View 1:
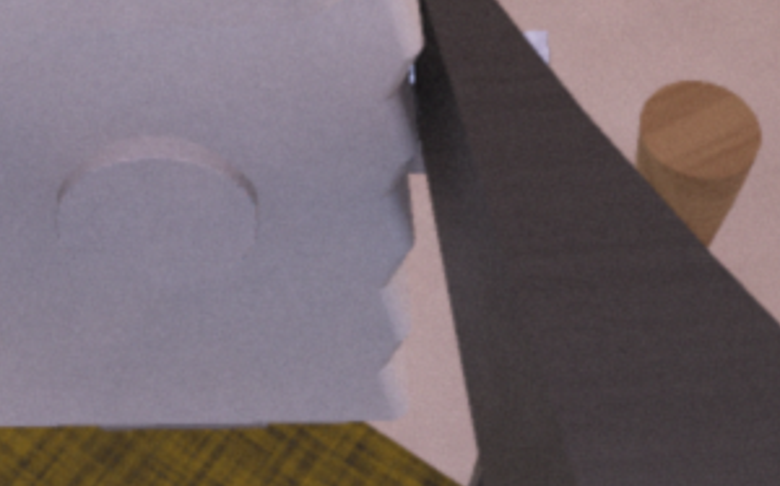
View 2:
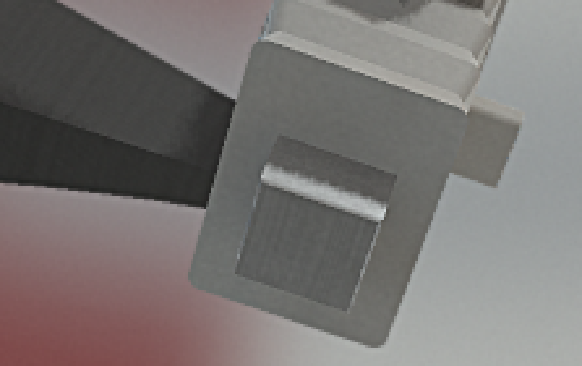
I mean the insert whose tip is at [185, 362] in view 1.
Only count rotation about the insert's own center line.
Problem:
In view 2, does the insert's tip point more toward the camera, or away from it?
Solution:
Toward
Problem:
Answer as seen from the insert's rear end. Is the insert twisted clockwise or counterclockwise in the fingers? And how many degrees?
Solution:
Clockwise, 4°
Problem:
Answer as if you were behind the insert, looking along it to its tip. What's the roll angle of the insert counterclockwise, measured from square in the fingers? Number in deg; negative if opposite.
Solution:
-4
